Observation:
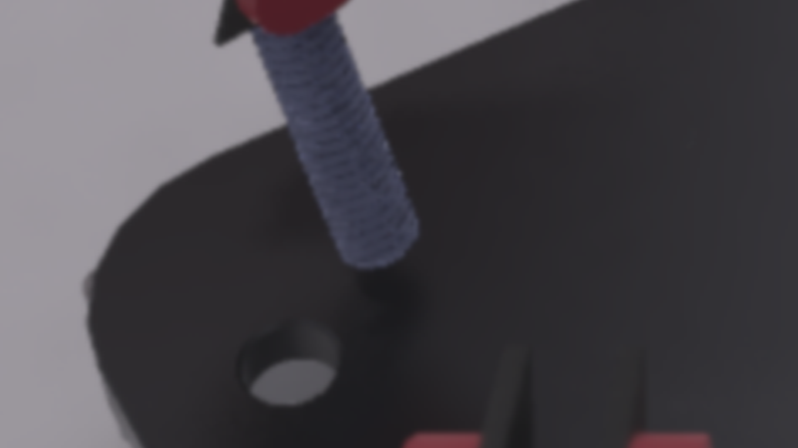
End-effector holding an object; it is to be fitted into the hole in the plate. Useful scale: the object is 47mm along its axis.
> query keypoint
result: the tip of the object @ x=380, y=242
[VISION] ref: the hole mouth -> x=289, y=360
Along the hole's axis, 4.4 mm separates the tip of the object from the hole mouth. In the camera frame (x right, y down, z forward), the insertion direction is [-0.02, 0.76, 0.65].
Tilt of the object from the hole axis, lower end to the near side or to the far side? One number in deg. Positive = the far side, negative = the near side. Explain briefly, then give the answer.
Lower end at x=380, y=242
20 mm back along its center line: x=313, y=74
If it were straight, that would be at x=361, y=97
The difference has a component of 38.1 px to the far side
At about 7.92 px/mm, that's 38.1 / 7.92 = 4.8 mm
Its upper end leans asin(4.8 / 20) = 14° that way, so its lower end points to the near side
Final answer: -14

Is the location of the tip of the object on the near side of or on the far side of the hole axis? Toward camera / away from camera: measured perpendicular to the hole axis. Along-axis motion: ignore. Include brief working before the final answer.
Lower end at x=380, y=242, hole at x=289, y=360
Gap along the axis ≈ 4.4 mm
Pushed straight in, it lands at x=384, y=271
Its miss has a component of 69.5 px to the far side
Scale that way ≈ 8.26 px/mm
Offset = 69.5 / 8.26 = 8.4 mm
Final answer: far side

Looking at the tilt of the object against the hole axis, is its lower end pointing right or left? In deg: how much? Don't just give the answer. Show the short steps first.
Lower end at x=380, y=242
20 mm back along its center line: x=313, y=74
If it were straight, that would be at x=361, y=97
The difference has a component of 42.4 px left
At about 11.23 px/mm, that's 42.4 / 11.23 = 3.8 mm
Its upper end leans asin(3.8 / 20) = 11° that way, so its lower end points right
Final answer: right, 11°

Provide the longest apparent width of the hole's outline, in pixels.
99 px

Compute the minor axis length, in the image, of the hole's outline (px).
75 px

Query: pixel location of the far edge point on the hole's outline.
x=284, y=323

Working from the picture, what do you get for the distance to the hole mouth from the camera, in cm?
25.5 cm

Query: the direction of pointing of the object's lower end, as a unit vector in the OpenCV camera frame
[0.22, 0.84, 0.49]

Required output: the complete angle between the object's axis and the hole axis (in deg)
18°
